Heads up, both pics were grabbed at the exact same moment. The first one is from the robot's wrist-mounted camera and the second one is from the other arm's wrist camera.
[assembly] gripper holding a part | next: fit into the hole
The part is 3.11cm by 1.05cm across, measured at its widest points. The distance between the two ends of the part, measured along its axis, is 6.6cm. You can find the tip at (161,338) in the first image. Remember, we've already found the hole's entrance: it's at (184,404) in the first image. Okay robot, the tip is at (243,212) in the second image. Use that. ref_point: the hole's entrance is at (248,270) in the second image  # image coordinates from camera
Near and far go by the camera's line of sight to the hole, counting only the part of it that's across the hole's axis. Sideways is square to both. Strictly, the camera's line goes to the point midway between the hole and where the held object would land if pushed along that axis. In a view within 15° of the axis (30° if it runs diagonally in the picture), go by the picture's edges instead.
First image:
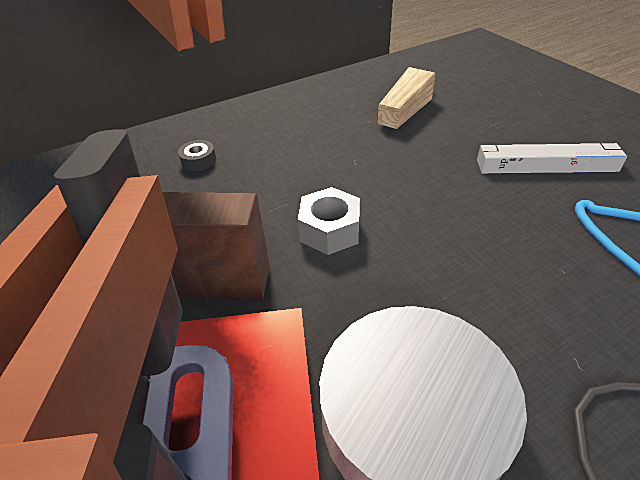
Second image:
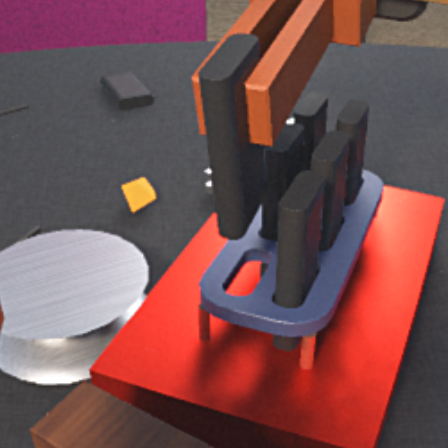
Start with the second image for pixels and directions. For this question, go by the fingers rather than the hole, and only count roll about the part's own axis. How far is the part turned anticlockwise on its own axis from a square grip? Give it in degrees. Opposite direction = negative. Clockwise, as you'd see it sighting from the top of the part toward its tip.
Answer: 0

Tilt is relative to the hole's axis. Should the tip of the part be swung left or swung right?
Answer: It should be swung left.

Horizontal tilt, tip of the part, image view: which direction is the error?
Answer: Right

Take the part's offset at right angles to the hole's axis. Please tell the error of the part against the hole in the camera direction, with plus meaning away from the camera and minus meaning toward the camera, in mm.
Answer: -7.1 mm

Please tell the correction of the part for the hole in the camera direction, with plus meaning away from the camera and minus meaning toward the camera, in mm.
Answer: +7.1 mm

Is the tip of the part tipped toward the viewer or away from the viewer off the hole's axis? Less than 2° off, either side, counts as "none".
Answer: away

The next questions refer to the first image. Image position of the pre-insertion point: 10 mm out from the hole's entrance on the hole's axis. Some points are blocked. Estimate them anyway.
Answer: (177,391)

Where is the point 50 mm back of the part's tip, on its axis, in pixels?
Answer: (113,206)

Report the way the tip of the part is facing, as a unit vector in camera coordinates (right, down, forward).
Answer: [0.06, 0.83, 0.55]

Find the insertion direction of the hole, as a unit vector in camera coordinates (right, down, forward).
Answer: [0.04, 0.71, 0.70]

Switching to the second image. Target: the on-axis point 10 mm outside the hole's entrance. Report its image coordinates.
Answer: (248,250)

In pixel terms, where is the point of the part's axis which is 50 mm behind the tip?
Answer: (233,97)

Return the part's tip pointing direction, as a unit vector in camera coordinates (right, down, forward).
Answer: [0.09, 0.65, 0.75]

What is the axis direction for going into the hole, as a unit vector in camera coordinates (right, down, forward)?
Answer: [0.02, 0.78, 0.63]

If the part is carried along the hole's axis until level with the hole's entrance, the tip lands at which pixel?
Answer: (242,281)

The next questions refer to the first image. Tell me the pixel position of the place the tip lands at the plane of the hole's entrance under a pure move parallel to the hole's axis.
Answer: (185,385)

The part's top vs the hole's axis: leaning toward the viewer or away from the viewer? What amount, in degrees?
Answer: away, 10°

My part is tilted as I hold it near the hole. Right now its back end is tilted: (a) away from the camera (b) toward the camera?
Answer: a
